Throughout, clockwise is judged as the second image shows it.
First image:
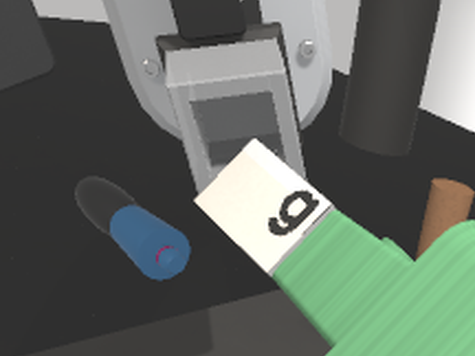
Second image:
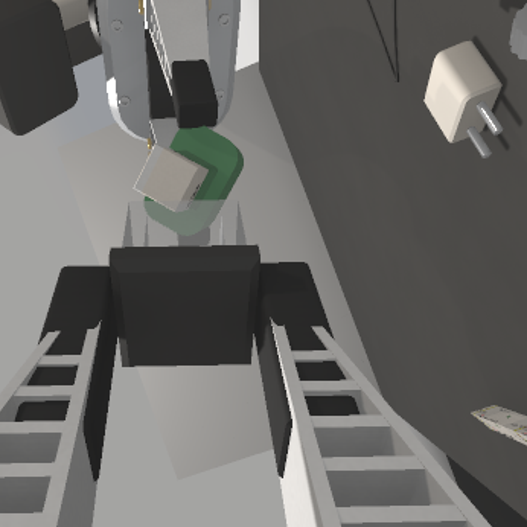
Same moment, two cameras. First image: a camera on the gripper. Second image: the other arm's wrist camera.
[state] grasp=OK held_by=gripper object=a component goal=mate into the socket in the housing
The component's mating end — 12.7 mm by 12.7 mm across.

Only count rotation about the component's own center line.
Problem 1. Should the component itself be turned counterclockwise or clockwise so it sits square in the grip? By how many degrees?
Counterclockwise, 19.7 deg
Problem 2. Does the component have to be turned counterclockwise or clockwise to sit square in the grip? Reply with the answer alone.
Counterclockwise
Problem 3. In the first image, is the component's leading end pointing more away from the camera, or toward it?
Away
